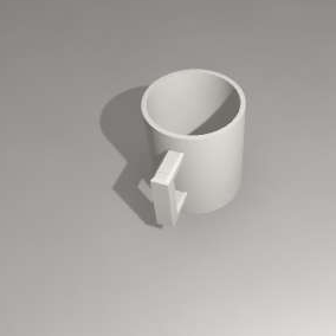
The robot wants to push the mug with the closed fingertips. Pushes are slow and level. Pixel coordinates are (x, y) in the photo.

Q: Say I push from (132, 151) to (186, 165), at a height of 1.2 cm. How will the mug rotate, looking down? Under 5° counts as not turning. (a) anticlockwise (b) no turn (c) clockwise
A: c
